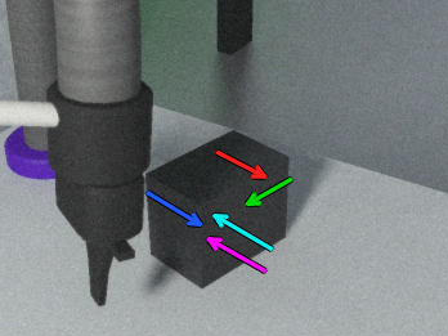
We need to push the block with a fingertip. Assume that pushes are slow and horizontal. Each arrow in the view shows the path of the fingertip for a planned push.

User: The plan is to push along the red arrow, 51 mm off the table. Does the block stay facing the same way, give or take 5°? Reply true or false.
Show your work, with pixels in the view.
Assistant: The push goes from [217, 152] to [264, 176].
In the view, it goes mostly right.
The center of mass is at [218, 206]. Projected to the push's height, it's at [218, 195].
The push's line passes above the center of mass.
Pushing right, above the center of mass, turns it clockwise.
Answer: false
